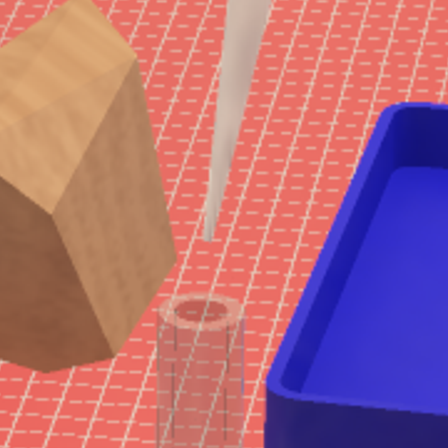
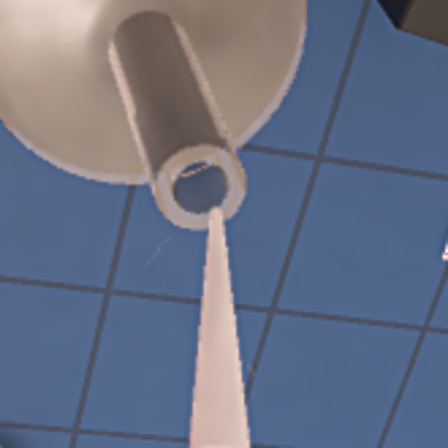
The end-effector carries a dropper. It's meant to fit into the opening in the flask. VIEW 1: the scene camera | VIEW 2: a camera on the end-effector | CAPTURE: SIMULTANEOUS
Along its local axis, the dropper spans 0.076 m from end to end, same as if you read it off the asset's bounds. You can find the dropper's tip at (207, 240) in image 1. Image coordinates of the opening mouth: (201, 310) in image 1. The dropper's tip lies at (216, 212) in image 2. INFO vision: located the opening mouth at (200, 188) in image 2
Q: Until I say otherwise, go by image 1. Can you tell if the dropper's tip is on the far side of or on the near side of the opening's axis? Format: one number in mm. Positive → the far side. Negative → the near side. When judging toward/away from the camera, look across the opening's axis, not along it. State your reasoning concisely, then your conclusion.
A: Image 1: leading end at (207, 240), opening at (201, 310)
Image 2: leading end at (216, 212), opening at (200, 188)
Let g be the gap along the axis, d the offset away from image 1's camera, and s the offset to the right in image 1
s ≈ 0.6 mm
In image 1 it looks 8.5 mm out along the axis: 0.91 g + 0.42 d = 8.5
In image 2 it looks 3.0 mm out along the axis: 0.5 g + 0.78 d - 0.36 s = 3.0
Solving: g = 10.6 mm, d = -2.6 mm
=> -2.6

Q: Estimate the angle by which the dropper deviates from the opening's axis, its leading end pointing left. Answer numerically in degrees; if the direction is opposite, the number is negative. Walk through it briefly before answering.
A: Leading end at (207, 240)
20 mm back along its center line: (235, 80)
If it were straight, that would be at (209, 88)
The difference has a component of 25.3 px right
At about 8.32 px/mm, that's 25.3 / 8.32 = 3.0 mm
Its rear end leans asin(3.0 / 20) = 9° that way, so its leading end points left
=> 9

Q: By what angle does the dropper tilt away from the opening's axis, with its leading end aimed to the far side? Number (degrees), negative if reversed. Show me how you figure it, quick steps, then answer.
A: If it were straight, the dropper would be seen about 66° from end-on
It's seen about 78° from end-on
Its rear end leans 78 - 66 = 12° to the far side, so its leading end points to the near side
=> -12

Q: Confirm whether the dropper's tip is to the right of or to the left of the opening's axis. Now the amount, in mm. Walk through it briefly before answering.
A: Leading end at (207, 240), opening at (201, 310)
Gap along the axis ≈ 10.7 mm
Pushed straight in, it lands at (205, 320)
Its miss has a component of 4.8 px right
Scale that way ≈ 8.18 px/mm
Offset = 4.8 / 8.18 = 0.6 mm
=> 0.6 mm right

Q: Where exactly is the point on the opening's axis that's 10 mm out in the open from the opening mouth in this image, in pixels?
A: (202, 236)

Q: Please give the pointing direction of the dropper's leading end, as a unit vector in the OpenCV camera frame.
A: [-0.16, 0.97, 0.17]

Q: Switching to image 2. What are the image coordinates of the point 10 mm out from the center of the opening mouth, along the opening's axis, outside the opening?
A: (217, 232)

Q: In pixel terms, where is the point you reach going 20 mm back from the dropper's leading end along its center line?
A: (218, 343)

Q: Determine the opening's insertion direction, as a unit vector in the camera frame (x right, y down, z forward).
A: [-0.21, -0.65, 0.73]

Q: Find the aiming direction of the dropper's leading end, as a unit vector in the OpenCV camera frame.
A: [-0.03, -0.79, 0.61]

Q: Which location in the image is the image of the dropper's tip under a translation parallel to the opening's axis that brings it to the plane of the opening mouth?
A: (198, 165)
